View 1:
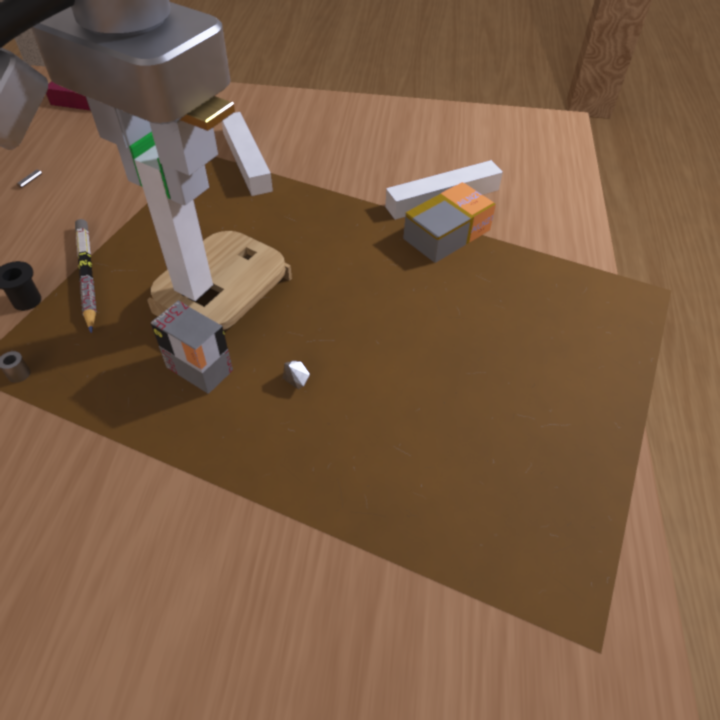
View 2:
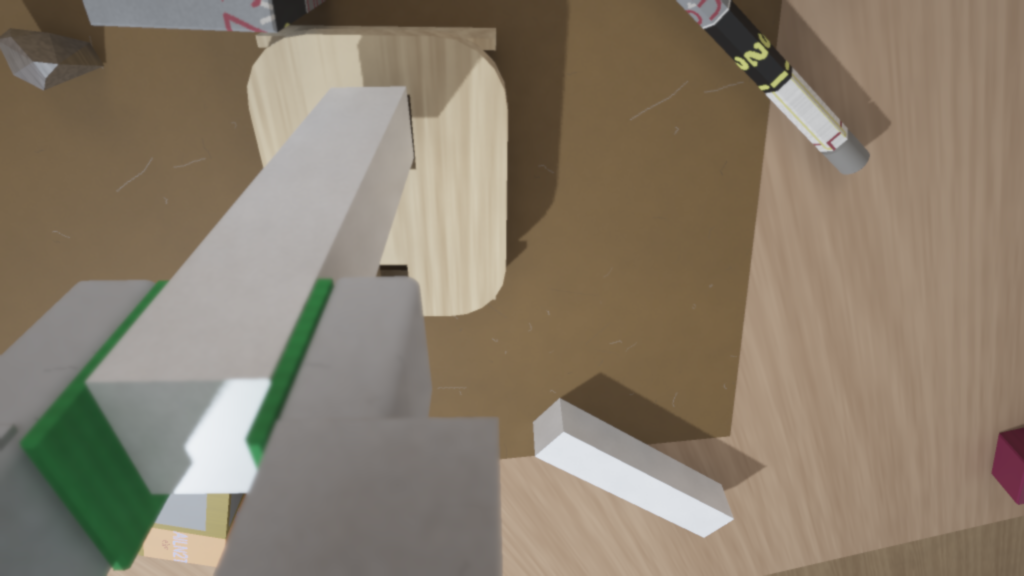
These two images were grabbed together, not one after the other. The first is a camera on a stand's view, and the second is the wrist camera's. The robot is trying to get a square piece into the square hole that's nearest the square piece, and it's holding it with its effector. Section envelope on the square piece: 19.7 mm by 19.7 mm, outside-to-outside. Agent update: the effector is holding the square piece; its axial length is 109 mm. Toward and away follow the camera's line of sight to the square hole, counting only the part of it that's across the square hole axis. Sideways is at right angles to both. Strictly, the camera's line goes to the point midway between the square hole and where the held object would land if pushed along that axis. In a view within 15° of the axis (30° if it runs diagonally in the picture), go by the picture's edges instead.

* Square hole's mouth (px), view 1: (203, 292)
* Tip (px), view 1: (193, 287)
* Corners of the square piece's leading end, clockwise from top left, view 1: (174, 290), (192, 274), (213, 284), (195, 300)
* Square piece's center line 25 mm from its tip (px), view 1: (186, 261)
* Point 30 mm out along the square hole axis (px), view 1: (195, 261)
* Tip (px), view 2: (373, 123)
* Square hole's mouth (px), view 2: (374, 132)
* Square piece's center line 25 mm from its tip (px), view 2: (354, 159)
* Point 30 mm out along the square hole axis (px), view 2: (352, 176)
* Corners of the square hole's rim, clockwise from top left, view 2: (329, 93), (410, 94), (416, 169), (341, 168)
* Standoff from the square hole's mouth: 8.3 mm
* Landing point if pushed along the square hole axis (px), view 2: (379, 113)
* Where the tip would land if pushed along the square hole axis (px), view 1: (195, 295)
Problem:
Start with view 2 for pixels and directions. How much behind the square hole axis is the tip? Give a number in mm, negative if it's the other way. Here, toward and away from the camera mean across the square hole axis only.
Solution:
-5.9
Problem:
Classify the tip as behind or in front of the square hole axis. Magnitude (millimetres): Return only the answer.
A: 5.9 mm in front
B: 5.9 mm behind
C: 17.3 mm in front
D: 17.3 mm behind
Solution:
A
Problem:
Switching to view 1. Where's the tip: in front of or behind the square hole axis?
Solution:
In front
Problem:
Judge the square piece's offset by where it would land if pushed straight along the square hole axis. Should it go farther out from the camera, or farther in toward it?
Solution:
Farther out from the camera, 1.9 mm.
